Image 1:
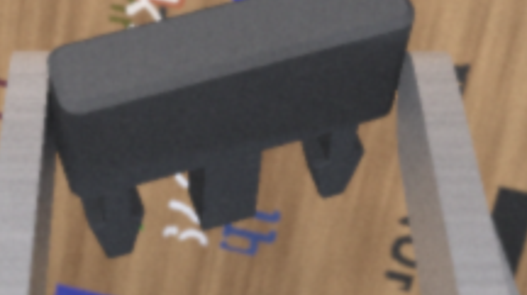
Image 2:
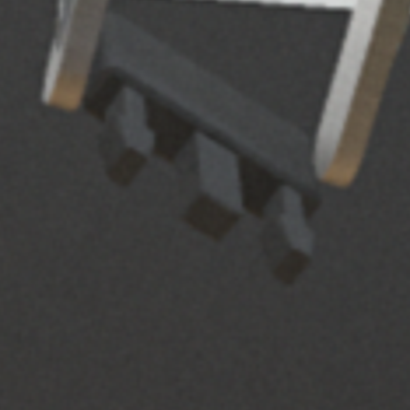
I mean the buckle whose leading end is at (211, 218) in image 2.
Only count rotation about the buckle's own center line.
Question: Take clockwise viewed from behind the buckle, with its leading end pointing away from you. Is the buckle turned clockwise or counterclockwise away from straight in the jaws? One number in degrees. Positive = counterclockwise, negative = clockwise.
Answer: 17
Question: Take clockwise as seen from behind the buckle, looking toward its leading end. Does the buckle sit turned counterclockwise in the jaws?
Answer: Yes
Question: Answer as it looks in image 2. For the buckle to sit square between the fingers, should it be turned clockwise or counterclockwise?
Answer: Counterclockwise
